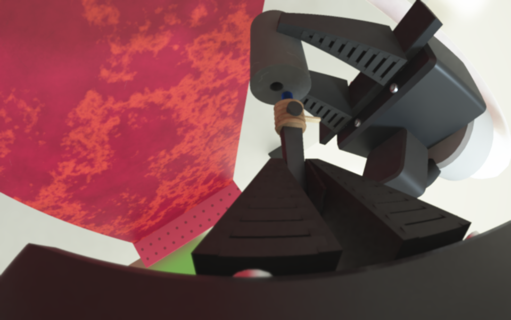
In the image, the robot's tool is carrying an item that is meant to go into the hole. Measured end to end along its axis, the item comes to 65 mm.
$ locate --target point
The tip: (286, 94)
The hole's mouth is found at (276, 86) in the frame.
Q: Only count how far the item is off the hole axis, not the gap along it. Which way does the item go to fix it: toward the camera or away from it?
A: Toward the camera, 5 mm.

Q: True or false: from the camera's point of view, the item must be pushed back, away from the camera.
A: False

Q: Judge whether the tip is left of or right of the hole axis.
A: Right
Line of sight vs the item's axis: 49°
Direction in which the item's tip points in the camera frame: [-0.01, -0.91, 0.41]
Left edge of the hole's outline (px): (270, 87)

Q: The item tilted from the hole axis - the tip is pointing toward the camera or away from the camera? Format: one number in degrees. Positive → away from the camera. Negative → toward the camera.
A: 0
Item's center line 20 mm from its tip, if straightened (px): (291, 131)
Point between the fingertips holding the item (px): (293, 172)

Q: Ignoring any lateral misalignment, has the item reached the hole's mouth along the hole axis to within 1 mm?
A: Yes
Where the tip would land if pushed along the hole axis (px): (286, 93)

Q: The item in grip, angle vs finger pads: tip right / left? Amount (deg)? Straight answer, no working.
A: 0°
